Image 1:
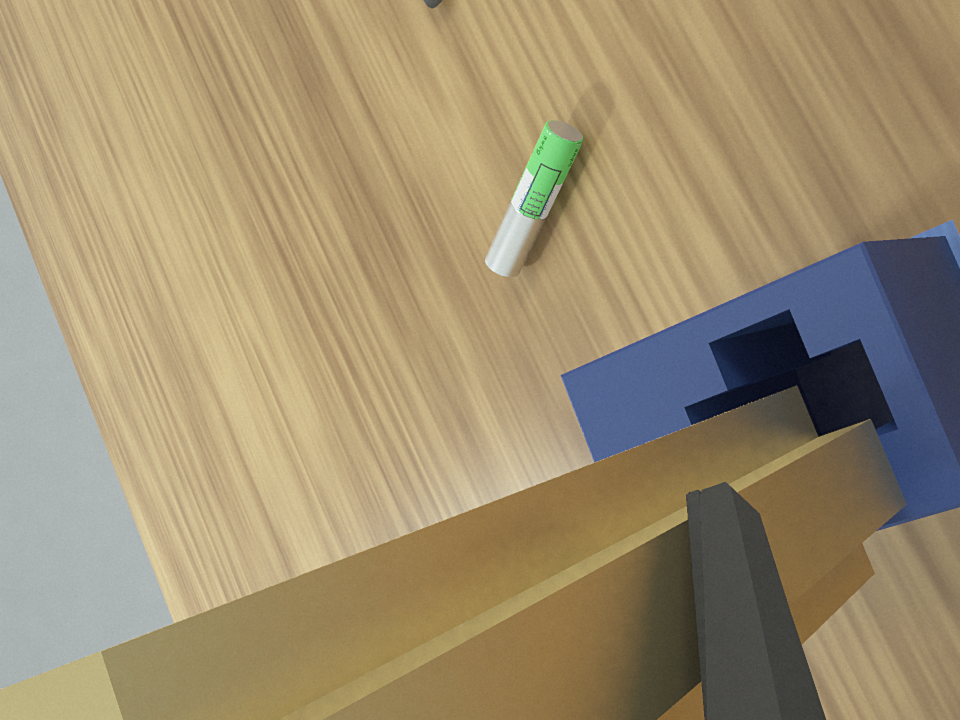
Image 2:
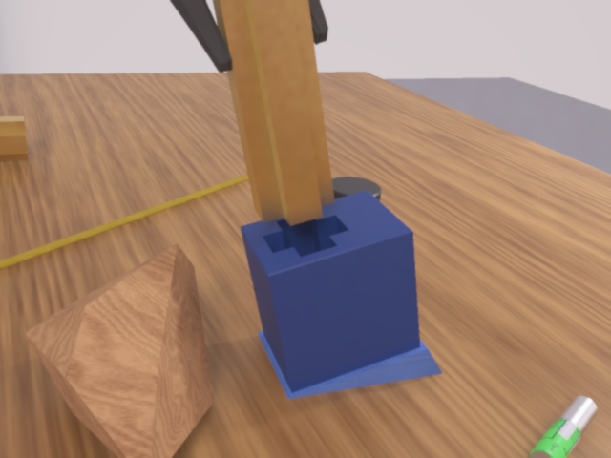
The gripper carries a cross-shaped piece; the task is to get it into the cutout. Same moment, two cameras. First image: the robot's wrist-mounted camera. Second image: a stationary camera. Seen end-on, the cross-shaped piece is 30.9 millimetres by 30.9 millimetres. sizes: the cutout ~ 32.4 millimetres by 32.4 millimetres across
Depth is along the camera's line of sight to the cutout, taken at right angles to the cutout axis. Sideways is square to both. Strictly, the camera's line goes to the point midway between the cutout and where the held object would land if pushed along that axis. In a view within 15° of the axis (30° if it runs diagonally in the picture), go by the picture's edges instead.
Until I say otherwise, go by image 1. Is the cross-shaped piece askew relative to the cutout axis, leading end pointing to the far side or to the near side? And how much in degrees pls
0.0 degrees
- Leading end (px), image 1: [795, 491]
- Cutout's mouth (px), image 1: [785, 417]
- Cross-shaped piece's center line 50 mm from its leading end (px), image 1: [659, 575]
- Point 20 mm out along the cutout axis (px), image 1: [740, 437]
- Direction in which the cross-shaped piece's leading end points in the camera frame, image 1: [0.56, -0.11, 0.82]
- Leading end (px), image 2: [294, 205]
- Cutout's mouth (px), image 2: [305, 233]
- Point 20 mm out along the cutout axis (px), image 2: [298, 189]
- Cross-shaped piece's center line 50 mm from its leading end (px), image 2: [274, 88]
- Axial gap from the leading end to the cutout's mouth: 7.6 mm
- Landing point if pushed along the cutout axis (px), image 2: [297, 221]
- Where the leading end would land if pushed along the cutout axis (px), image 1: [810, 481]
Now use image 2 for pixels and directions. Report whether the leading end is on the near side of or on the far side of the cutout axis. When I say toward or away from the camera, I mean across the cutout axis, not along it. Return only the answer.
Far side
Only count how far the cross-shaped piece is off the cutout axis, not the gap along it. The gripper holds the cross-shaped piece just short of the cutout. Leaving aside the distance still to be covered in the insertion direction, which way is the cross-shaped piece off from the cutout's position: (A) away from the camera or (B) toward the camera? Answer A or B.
A
